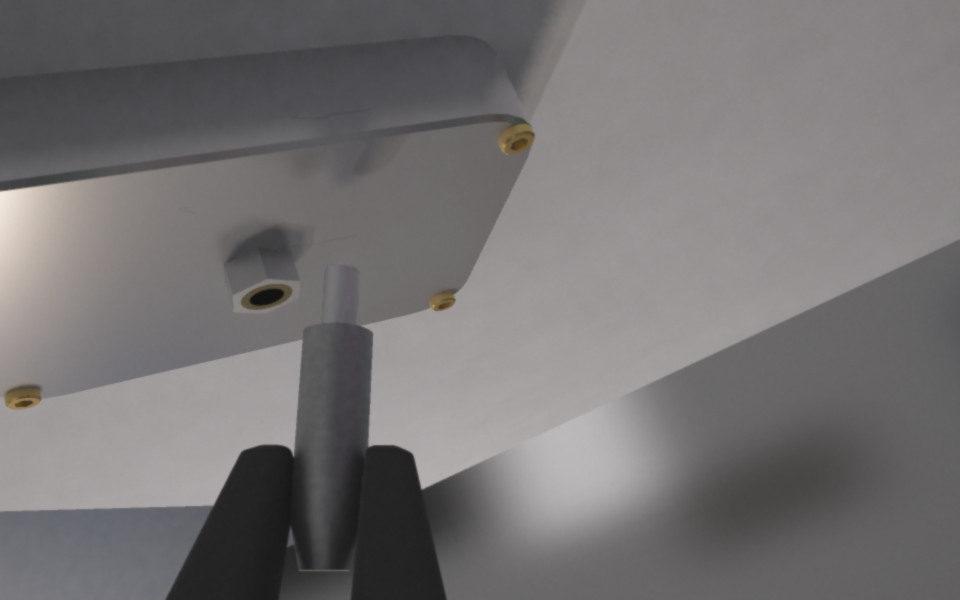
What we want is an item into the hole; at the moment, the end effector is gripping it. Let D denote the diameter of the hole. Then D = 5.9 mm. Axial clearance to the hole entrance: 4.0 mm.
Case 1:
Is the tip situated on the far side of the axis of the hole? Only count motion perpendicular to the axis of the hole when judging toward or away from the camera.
No
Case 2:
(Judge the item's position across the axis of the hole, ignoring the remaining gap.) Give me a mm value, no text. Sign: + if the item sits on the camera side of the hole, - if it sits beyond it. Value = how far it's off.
11.0
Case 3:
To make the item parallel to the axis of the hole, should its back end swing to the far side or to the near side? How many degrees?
Near side, 4°
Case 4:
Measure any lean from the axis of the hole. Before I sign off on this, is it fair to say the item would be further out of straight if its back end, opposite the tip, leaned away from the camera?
Yes
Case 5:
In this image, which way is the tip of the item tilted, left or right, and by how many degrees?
Right, 20 degrees
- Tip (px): [342, 266]
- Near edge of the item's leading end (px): [341, 261]
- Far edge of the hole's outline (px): [269, 303]
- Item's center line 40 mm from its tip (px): [326, 531]
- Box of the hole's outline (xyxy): [249, 288, 284, 305]
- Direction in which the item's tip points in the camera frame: [0.00, -0.94, 0.34]
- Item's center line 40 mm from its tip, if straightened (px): [425, 511]
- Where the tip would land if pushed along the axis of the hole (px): [335, 244]
